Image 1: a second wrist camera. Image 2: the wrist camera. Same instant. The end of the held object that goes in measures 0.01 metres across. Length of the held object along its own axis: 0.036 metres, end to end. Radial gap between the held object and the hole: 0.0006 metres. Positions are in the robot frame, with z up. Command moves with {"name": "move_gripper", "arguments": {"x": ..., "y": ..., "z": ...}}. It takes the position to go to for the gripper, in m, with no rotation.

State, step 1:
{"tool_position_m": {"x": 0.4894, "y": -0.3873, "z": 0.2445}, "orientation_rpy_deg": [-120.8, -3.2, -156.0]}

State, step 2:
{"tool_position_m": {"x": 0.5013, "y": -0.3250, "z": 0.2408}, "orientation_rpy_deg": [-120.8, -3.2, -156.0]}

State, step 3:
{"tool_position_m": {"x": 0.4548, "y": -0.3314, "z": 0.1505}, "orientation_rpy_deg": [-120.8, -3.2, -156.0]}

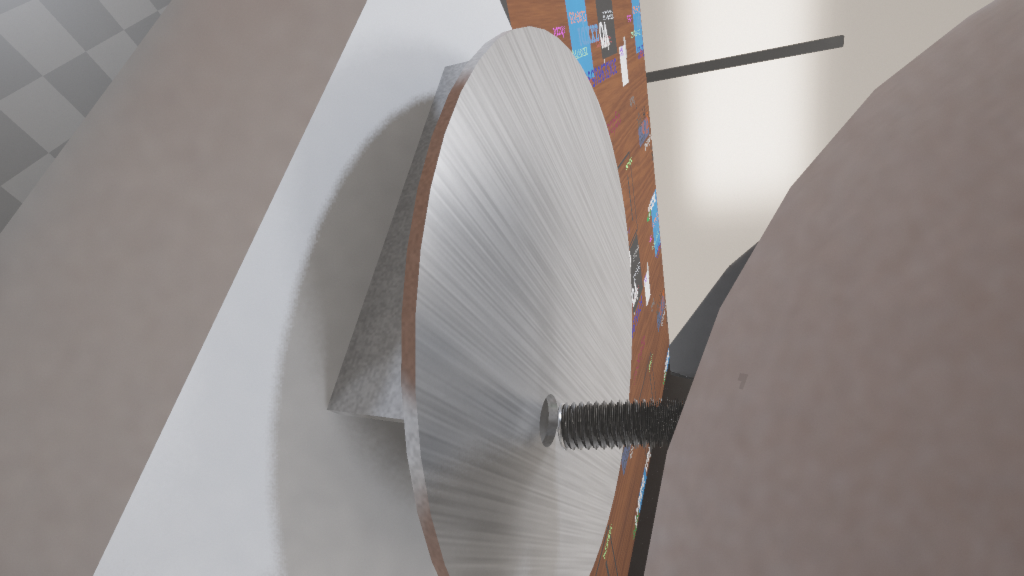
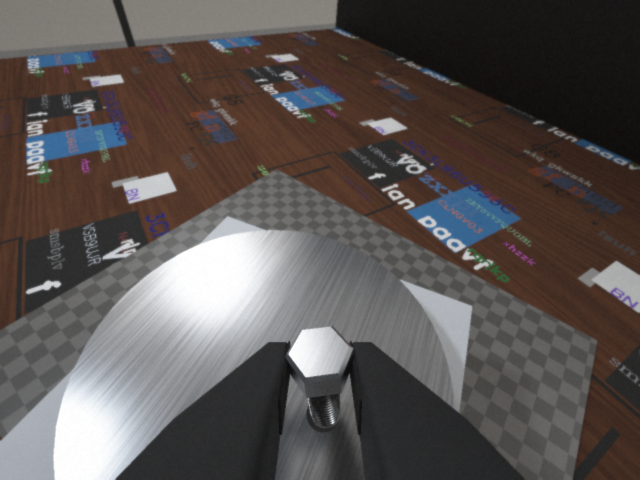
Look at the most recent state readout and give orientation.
[-120.8, -3.2, -156.0]

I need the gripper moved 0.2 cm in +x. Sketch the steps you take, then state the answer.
Now at {"x": 0.4548, "y": -0.3314, "z": 0.1505}
Move by {"x": 0.0020, "y": 0.0000, "z": 0.0000}
x: 0.4548 + 0.0020 = 0.4568
y: -0.3314 + 0.0000 = -0.3314
z: 0.1505 + 0.0000 = 0.1505
Answer: {"name": "move_gripper", "arguments": {"x": 0.4568, "y": -0.3314, "z": 0.1505}}
